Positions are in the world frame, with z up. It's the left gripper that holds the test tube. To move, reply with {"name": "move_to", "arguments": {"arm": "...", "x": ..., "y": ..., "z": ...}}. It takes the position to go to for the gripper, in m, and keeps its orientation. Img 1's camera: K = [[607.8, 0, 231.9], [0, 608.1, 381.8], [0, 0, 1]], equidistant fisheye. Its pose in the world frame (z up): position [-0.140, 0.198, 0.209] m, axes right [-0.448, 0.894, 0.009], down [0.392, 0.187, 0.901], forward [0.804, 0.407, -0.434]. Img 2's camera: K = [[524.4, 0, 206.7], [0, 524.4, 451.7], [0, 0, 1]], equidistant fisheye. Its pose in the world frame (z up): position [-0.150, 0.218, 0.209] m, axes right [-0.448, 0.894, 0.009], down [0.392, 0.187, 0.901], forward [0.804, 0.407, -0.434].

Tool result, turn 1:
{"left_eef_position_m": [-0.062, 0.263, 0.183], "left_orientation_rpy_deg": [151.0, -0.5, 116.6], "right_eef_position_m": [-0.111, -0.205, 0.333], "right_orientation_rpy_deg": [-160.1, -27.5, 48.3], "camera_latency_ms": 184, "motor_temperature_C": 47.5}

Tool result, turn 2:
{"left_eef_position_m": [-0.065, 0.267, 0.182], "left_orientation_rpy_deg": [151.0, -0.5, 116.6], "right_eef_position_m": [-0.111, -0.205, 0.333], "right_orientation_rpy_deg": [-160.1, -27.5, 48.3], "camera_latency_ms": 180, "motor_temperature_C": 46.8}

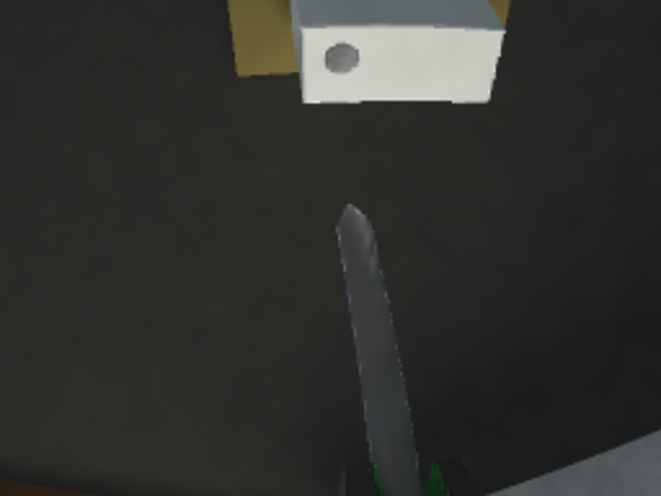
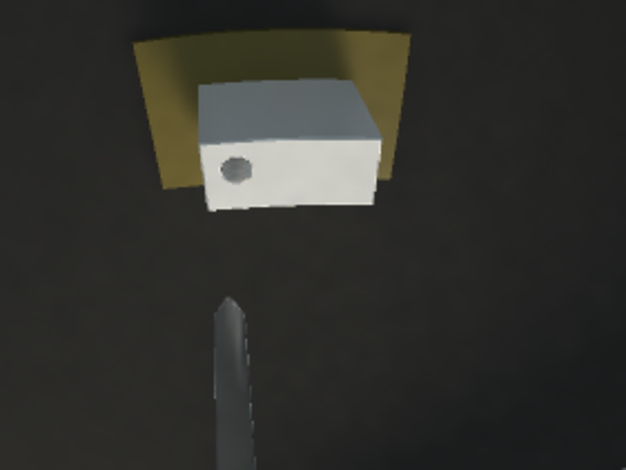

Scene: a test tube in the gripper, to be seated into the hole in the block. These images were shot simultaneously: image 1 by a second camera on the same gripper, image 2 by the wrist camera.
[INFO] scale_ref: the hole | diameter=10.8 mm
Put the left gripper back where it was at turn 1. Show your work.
Now at [-0.065, 0.267, 0.182]
Move by [0.003, -0.004, 0.001]
x: -0.065 + 0.003 = -0.062
y: 0.267 - 0.004 = 0.263
z: 0.182 + 0.001 = 0.183
Final answer: {"name": "move_to", "arguments": {"arm": "left", "x": -0.062, "y": 0.263, "z": 0.183}}
